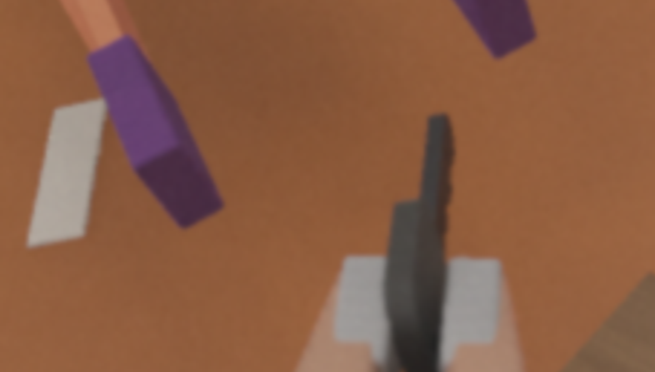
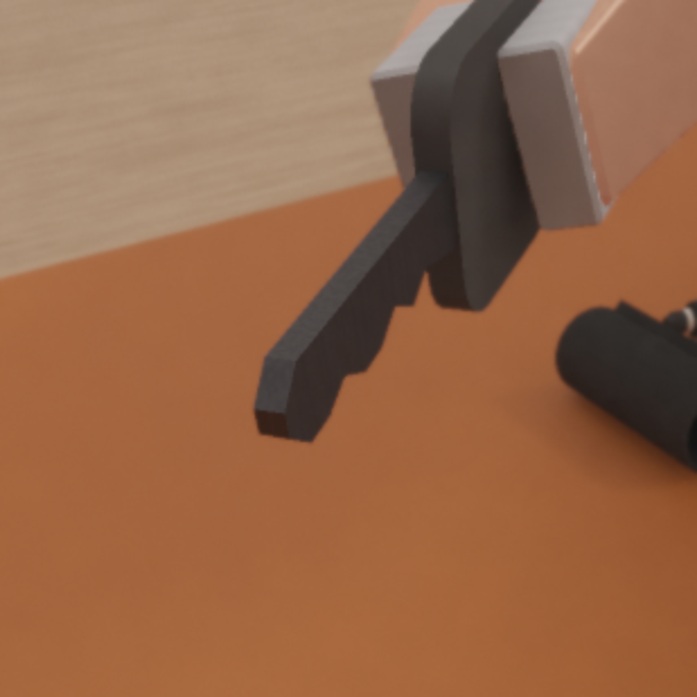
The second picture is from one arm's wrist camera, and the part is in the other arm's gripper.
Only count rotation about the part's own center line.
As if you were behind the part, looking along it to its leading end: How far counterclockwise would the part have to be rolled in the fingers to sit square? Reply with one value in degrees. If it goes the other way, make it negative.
-12
